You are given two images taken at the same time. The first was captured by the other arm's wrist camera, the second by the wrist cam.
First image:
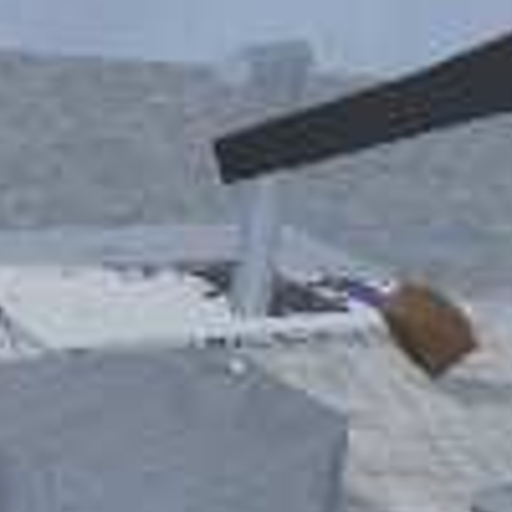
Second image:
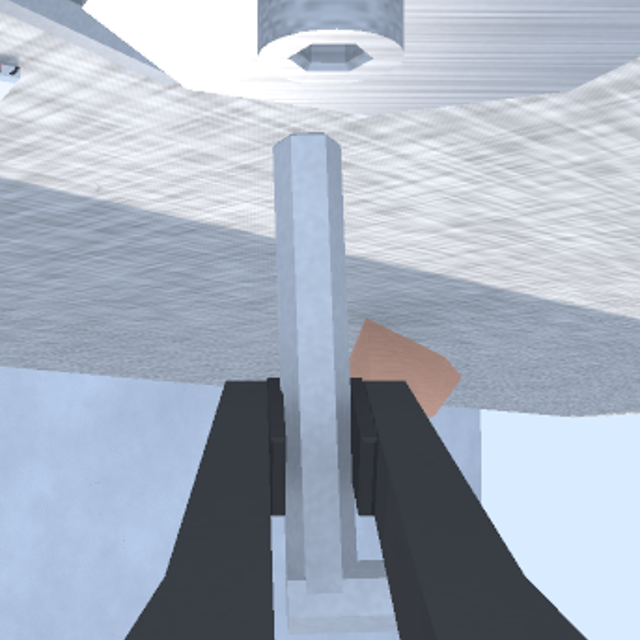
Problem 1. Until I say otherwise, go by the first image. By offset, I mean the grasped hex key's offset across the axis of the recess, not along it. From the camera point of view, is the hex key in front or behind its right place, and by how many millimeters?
Behind, 0.7 mm

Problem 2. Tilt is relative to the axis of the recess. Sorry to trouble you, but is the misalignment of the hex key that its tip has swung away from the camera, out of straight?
Yes

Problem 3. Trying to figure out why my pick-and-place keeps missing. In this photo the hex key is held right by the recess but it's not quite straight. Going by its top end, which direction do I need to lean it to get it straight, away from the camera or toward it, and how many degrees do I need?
Away from the camera, 3°

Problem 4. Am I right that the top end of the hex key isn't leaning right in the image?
No

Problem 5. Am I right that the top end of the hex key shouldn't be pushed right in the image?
Yes

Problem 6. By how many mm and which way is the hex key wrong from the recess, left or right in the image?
3.3 mm right

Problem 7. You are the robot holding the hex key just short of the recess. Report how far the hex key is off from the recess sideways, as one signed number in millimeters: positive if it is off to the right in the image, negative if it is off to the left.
+3.3 mm
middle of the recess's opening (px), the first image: [219, 365]
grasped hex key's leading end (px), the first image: [247, 313]
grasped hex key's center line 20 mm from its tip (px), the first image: [266, 186]
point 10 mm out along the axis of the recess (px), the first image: [226, 302]
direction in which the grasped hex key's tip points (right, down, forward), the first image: [-0.18, 0.95, 0.26]
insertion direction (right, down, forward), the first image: [-0.13, 0.97, 0.20]
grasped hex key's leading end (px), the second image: [306, 142]
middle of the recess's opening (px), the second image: [330, 58]
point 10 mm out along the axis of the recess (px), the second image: [331, 167]
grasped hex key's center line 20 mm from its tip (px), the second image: [314, 366]
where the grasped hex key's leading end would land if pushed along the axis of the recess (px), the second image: [306, 48]
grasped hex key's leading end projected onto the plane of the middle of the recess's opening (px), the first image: [241, 366]
